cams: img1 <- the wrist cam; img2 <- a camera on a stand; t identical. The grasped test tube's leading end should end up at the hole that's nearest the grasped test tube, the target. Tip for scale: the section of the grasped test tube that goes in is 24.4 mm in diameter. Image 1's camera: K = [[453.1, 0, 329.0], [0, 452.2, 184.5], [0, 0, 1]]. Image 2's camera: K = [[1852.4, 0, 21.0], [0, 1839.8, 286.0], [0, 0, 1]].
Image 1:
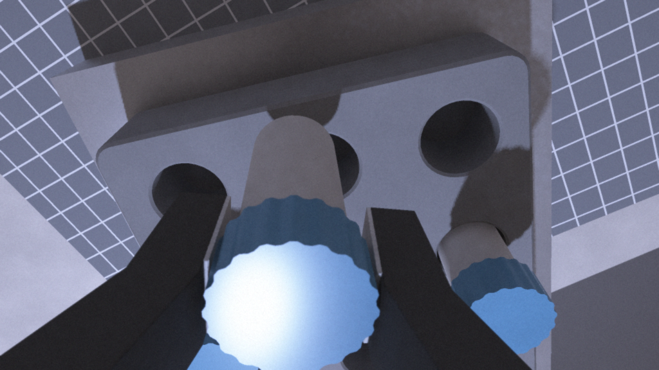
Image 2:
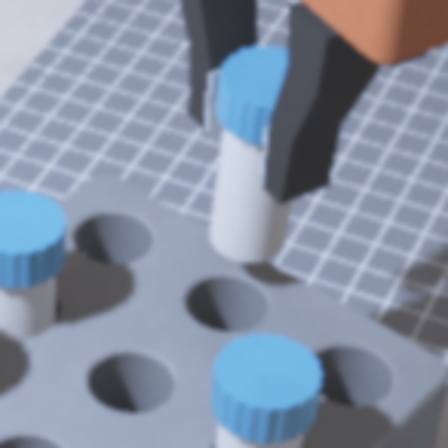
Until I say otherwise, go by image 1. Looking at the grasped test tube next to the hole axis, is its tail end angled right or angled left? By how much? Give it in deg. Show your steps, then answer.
Leading end at (294, 152)
50 mm back along its center line: (293, 253)
If it were straight, that would be at (281, 253)
The difference has a component of 11.3 px right
At about 4.89 px/mm, that's 11.3 / 4.89 = 2.3 mm
Its tail end leans asin(2.3 / 50) = 3° that way, so its leading end points left
So: 3° right
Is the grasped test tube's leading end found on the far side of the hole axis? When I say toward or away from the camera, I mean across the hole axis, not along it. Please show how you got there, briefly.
Image 1: leading end at (294, 152), hole at (321, 169)
Image 2: leading end at (247, 238), hole at (227, 301)
Let g be the gap along the axis, d the offset away from image 1's camera, and s the offset to the right in image 1
s ≈ -8.9 mm
In image 1 it looks -5.2 mm out along the axis: 0.45 g + 0.89 d + 0.06 s = -5.2
In image 2 it looks 21.2 mm out along the axis: 0.73 g - 0.43 d - 0.53 s = 21.2
Solving: g = 15.0 mm, d = -12.8 mm
So: No
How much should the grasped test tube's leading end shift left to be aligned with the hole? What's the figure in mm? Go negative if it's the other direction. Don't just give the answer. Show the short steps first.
Leading end at (294, 152), hole at (321, 169)
Gap along the axis ≈ 15.0 mm
Pushed straight in, it lands at (296, 133)
Its miss has a component of 26.3 px left
Scale that way ≈ 2.96 px/mm
Offset = 26.3 / 2.96 = 8.9 mm
So: -8.9
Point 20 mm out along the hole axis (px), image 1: (321, 198)
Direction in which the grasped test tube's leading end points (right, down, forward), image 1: [-0.06, -0.48, 0.88]
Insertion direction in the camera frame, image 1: [-0.02, -0.48, 0.88]
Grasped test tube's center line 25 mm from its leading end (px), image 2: (256, 181)
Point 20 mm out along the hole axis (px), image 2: (232, 256)
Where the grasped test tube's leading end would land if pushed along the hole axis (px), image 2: (243, 272)
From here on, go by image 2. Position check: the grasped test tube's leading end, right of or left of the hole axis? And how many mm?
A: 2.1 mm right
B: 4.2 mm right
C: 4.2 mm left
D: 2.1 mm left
B
